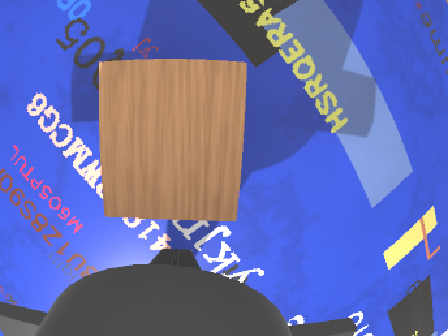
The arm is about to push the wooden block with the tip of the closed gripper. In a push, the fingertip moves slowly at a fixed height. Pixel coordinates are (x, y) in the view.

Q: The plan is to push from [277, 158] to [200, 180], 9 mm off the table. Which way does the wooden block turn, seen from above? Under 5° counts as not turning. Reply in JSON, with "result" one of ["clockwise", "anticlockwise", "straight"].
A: {"result": "clockwise"}
